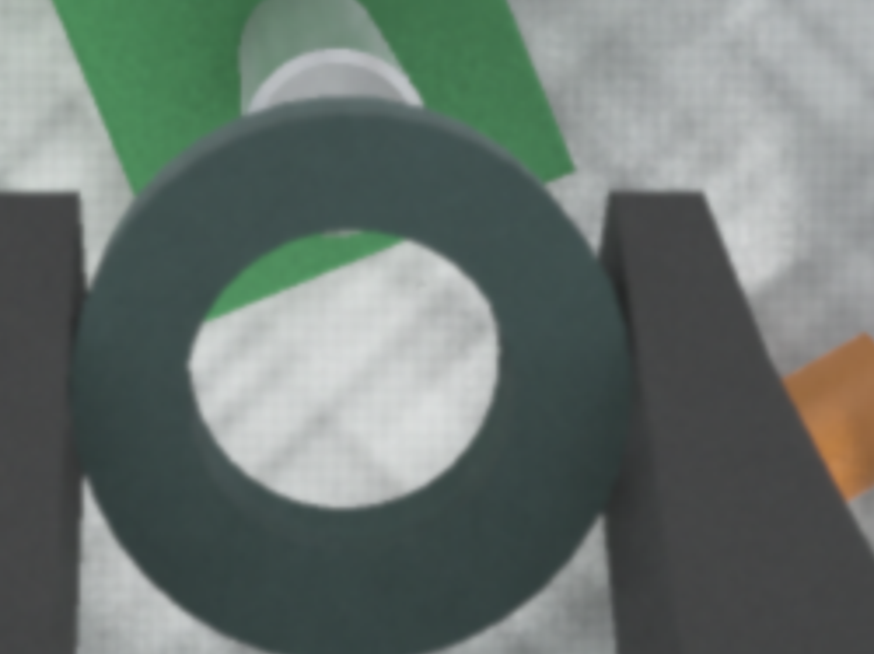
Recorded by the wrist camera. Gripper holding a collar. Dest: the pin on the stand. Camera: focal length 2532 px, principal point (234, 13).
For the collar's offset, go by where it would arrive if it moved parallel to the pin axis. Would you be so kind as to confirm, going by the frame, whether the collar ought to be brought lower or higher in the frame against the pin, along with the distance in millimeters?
Higher, 3 mm

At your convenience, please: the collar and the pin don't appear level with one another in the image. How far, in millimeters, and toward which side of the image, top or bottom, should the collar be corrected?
Toward the top, 3 mm

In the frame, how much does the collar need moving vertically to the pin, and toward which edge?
3 mm, toward the top edge

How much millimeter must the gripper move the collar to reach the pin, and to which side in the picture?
2 mm to the right
